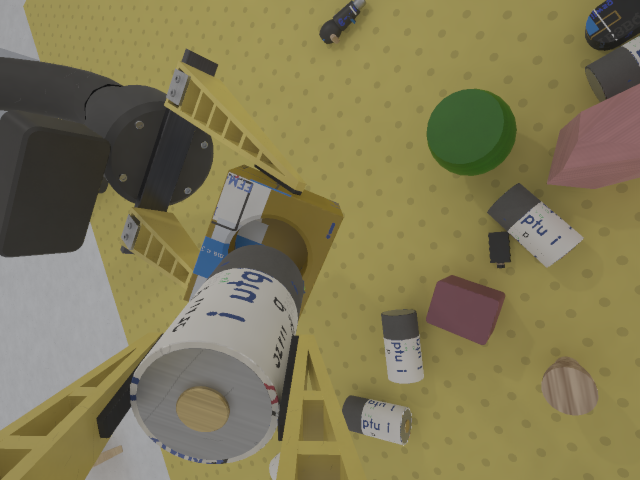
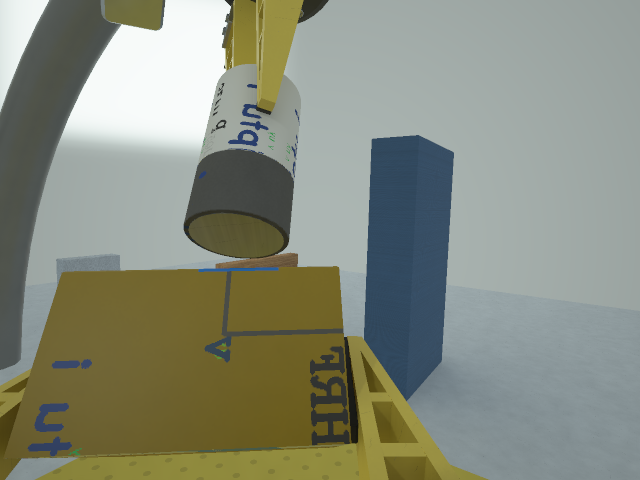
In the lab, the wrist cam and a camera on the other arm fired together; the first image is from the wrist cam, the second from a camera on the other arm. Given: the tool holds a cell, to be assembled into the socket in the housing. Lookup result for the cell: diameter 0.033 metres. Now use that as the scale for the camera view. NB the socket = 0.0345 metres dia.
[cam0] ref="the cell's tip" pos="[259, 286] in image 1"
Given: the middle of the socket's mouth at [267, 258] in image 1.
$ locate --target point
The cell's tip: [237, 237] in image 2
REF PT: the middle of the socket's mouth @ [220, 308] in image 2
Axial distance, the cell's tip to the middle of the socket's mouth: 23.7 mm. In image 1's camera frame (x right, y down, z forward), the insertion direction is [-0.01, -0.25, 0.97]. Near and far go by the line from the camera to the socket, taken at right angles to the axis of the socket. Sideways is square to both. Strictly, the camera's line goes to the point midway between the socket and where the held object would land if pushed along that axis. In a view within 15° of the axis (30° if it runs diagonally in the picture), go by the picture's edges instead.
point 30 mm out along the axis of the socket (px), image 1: [257, 284]
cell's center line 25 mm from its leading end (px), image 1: [243, 321]
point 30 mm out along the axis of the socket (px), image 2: [228, 219]
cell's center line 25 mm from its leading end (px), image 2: [247, 174]
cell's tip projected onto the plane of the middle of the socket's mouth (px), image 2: [231, 309]
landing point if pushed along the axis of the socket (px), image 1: [266, 266]
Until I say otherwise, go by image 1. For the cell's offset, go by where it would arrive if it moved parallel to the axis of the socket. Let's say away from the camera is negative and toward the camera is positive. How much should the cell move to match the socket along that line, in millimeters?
+3.1 mm
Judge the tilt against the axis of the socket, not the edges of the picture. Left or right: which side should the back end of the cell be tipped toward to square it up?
Right
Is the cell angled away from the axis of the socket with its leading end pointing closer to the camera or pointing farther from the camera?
closer
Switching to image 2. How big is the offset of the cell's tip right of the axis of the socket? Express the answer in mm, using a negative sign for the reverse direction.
3.2
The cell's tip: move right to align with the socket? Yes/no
no
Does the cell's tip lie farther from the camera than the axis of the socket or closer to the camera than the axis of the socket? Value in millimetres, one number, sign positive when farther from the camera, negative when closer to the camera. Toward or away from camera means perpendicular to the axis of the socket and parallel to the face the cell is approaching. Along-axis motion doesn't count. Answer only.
0.3
